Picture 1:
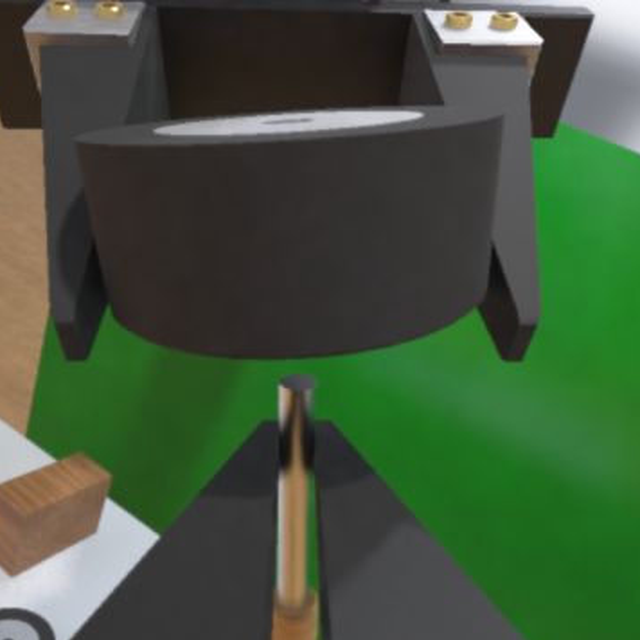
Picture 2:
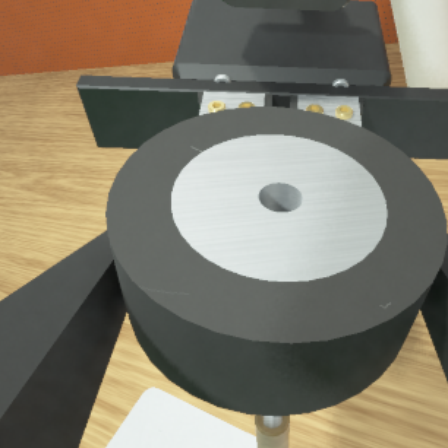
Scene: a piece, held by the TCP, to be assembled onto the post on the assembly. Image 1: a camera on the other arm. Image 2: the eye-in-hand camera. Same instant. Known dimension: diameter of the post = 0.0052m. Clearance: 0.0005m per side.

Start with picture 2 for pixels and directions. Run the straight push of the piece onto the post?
Not yet. Tilt the piece's back end 4 degrees left, pivoting on its leading end. Then guide it straight on.
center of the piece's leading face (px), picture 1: (296, 288)
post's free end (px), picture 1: (298, 382)
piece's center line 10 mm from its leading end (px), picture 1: (292, 206)
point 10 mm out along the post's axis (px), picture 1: (299, 313)
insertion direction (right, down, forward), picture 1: [-0.02, 0.88, 0.48]
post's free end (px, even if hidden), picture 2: (270, 326)
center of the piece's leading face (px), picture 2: (271, 282)
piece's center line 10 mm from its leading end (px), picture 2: (276, 242)
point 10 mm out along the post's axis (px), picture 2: (269, 294)
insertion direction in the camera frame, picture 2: [-0.01, 0.70, 0.72]
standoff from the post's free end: 13.3 mm
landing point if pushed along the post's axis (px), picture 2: (272, 326)
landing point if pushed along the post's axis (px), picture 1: (295, 382)
